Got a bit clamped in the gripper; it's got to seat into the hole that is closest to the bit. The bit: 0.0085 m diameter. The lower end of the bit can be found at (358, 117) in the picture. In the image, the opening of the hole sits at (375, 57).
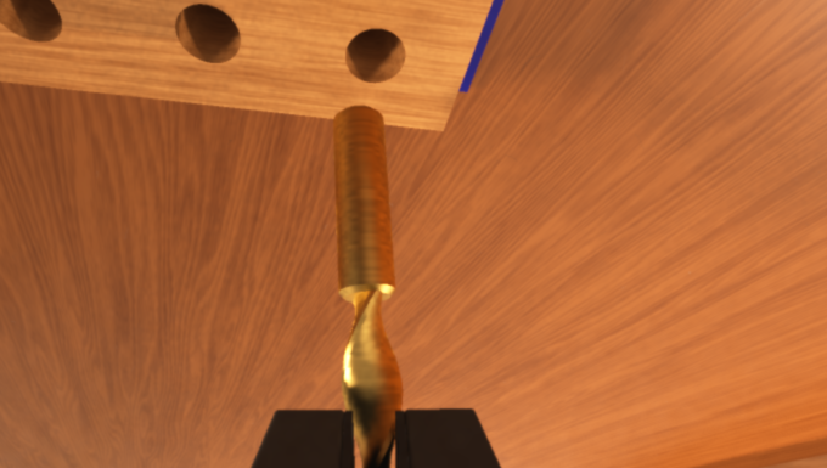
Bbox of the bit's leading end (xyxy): [337, 104, 378, 129]
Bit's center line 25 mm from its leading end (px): (365, 258)
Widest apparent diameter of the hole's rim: 61 px
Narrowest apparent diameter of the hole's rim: 54 px
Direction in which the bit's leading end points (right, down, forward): [-0.05, -0.95, 0.32]
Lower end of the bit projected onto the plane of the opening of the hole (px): (356, 59)
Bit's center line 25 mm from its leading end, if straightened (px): (361, 237)
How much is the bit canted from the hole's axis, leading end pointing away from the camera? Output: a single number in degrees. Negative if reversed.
-15
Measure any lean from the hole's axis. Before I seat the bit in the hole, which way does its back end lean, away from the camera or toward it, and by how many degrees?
Away from the camera, by 15 degrees.
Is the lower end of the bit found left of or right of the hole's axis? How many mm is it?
3.4 mm left
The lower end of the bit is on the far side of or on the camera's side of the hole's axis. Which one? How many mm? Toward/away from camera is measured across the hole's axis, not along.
0.2 mm to the far side
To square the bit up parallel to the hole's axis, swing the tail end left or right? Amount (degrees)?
1° left
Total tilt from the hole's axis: 15°
